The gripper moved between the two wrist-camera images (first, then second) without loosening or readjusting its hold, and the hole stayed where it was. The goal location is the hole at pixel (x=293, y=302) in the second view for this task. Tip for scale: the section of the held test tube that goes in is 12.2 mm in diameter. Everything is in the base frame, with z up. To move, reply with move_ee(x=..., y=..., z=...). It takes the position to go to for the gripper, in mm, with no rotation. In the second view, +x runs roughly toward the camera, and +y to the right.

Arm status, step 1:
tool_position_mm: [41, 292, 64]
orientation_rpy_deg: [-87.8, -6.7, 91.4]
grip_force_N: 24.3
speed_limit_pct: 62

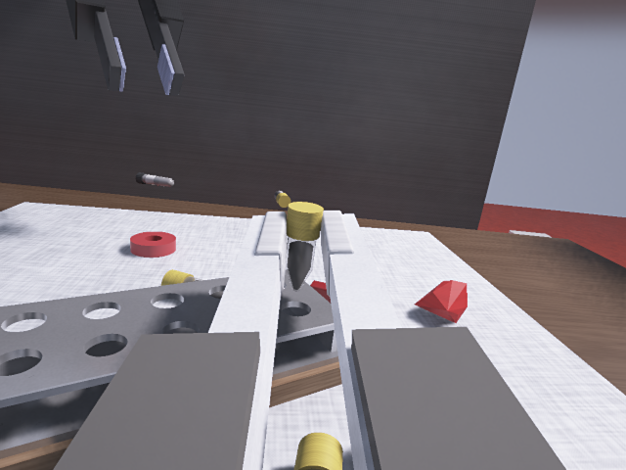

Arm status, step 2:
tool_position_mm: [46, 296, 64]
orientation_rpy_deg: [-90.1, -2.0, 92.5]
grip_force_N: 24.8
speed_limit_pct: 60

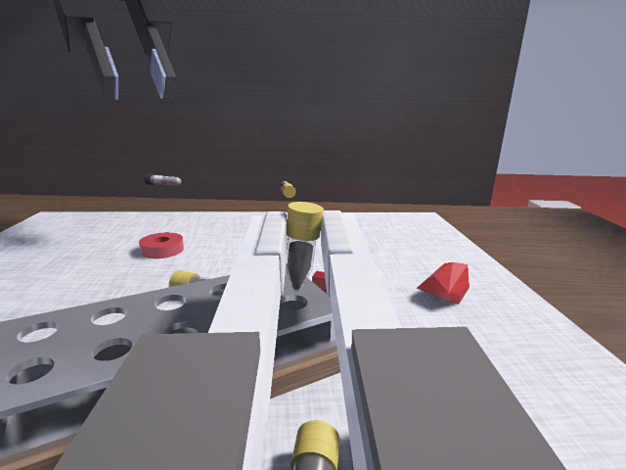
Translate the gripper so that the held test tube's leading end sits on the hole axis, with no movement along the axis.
move_ee(x=49, y=295, z=64)
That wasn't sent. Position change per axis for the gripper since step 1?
[5, 4, 0]
